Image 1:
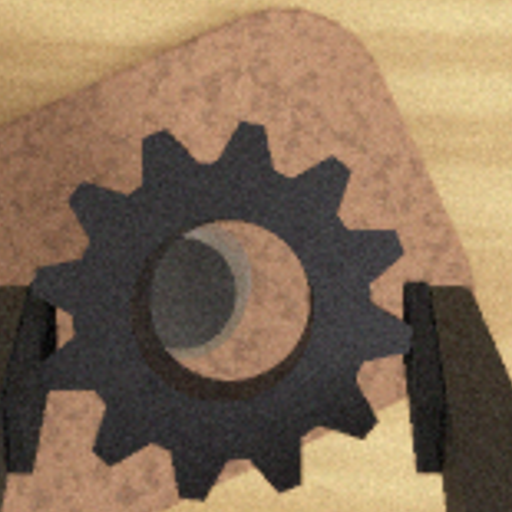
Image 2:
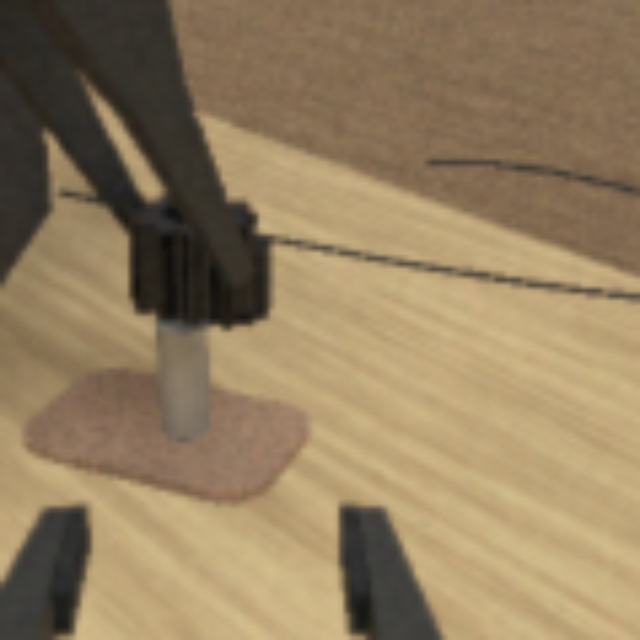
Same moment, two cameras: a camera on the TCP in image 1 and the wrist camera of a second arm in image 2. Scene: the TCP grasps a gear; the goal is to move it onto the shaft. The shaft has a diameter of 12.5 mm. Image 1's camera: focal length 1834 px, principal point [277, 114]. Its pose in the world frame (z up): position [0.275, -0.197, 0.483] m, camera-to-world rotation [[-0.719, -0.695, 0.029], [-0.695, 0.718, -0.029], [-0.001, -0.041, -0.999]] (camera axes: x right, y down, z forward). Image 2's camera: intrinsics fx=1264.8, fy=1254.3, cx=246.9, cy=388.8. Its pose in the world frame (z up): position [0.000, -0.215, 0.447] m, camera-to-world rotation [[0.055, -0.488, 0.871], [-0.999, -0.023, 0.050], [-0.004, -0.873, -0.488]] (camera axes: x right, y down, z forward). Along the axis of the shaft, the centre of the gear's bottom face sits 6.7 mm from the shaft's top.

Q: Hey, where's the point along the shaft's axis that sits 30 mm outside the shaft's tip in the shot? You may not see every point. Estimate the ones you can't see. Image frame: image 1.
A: [158, 315]

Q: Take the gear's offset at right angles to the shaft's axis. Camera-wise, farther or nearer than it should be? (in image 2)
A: Nearer

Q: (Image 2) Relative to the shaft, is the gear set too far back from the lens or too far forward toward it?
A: Too far forward toward the lens, 4.0 mm.

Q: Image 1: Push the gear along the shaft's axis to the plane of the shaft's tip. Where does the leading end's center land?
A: [231, 295]

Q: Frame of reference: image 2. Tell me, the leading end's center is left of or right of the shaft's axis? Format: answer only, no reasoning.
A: Right

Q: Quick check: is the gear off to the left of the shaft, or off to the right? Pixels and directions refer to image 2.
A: It's off to the right.

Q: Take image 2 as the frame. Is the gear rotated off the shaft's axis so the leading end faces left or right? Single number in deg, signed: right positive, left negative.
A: -1

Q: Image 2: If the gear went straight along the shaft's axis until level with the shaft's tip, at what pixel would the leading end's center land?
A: [193, 325]

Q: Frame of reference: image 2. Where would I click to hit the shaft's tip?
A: [182, 318]

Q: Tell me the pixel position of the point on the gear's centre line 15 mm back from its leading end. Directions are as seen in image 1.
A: [224, 306]

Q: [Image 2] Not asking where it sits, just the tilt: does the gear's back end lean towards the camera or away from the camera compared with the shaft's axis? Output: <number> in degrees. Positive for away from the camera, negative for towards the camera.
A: 1

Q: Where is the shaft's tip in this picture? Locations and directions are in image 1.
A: [179, 293]

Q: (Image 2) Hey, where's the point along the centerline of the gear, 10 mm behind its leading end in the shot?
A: [192, 260]

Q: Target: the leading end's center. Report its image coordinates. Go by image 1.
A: [229, 300]

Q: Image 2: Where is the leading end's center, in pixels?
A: [192, 299]

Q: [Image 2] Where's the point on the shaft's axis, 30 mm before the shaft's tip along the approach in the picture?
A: [178, 202]

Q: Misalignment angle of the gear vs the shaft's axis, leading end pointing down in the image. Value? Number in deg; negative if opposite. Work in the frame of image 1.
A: 1
